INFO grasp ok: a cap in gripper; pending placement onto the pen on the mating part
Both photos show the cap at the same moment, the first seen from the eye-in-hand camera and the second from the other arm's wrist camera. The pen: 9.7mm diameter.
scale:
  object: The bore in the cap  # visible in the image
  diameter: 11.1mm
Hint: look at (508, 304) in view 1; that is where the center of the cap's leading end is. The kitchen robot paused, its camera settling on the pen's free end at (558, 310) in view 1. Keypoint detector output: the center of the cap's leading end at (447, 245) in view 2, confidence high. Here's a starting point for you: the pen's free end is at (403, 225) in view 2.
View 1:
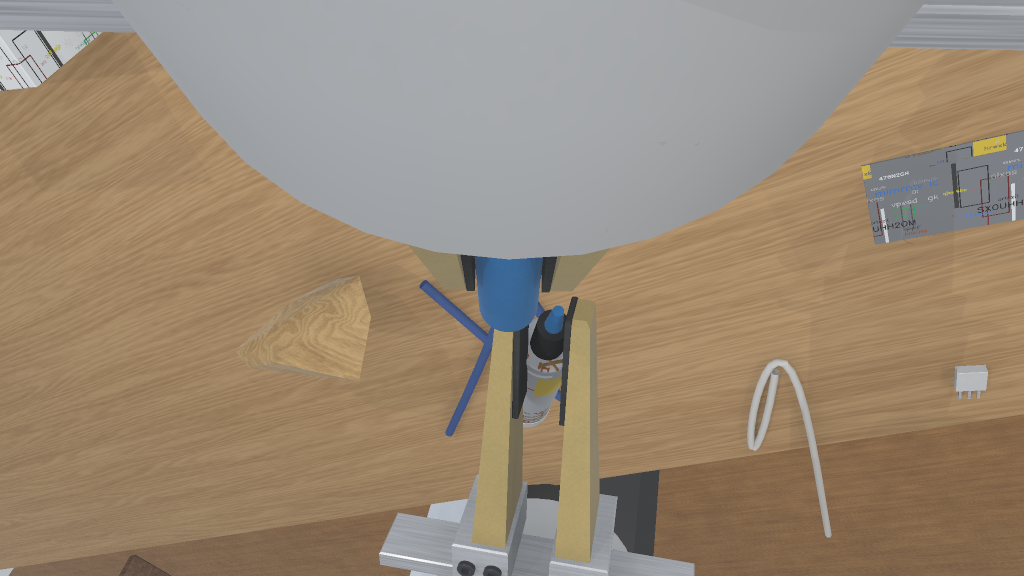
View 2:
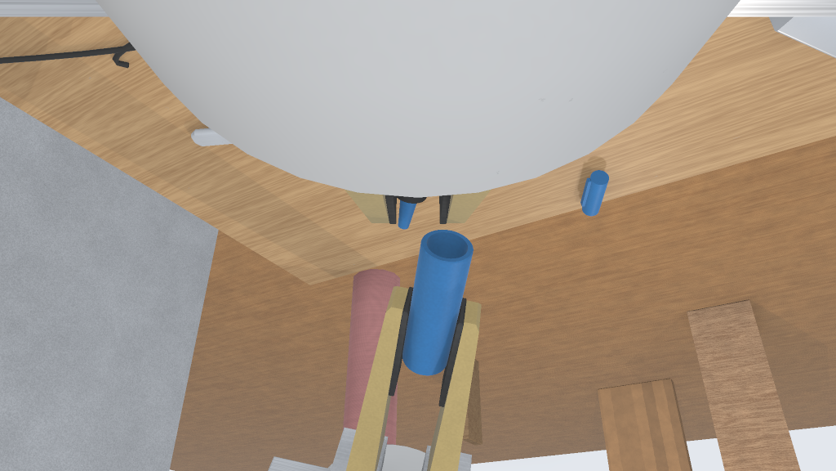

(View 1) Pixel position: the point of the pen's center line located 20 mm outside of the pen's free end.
(568, 279)
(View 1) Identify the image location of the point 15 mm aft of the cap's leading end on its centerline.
(508, 281)
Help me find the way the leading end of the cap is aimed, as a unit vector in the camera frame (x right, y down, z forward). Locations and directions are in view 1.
[-0.01, 0.37, 0.93]
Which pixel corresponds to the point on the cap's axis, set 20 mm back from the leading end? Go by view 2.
(436, 299)
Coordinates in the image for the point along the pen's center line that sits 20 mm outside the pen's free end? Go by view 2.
(392, 281)
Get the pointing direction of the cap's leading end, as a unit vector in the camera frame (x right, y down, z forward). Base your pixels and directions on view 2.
[0.13, -0.79, -0.60]
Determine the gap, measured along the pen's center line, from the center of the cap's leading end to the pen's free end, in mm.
2.9
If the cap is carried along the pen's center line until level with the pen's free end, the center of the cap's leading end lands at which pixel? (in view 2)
(449, 236)
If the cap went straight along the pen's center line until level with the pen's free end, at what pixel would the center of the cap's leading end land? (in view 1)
(507, 308)
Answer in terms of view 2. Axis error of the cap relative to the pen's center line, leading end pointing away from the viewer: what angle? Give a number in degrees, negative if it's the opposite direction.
0
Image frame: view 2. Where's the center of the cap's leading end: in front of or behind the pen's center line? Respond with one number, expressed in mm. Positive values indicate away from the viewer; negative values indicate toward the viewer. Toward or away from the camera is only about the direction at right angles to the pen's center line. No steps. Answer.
0.0
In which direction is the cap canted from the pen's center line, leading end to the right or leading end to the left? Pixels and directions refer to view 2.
left
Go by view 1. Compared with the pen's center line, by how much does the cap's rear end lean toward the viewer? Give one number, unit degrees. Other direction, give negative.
1
